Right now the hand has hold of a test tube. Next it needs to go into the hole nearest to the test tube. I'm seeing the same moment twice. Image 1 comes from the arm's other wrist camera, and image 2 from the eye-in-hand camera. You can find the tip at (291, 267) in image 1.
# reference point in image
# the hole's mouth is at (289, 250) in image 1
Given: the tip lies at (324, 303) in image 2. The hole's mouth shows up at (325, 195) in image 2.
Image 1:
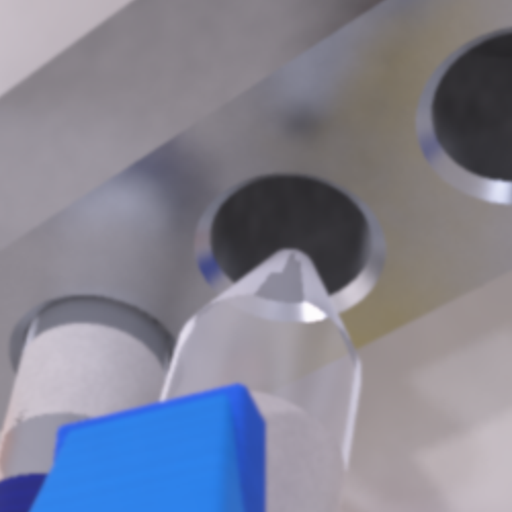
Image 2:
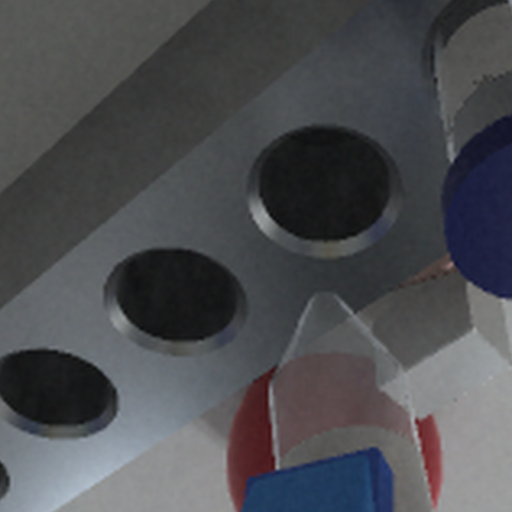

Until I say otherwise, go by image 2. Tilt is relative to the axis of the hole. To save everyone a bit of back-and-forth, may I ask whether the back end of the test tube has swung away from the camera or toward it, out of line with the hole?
Away
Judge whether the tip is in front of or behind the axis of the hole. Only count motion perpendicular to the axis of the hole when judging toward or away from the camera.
behind
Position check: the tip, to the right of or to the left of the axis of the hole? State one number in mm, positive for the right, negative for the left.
-0.5
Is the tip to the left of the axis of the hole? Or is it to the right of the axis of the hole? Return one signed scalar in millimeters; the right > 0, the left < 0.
-0.5
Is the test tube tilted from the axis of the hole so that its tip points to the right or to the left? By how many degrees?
left, 5.2°
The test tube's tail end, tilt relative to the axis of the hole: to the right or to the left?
right
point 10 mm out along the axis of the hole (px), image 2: (326, 230)
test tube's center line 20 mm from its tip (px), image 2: (337, 390)
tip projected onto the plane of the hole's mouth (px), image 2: (323, 244)
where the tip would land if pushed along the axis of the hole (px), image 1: (297, 190)
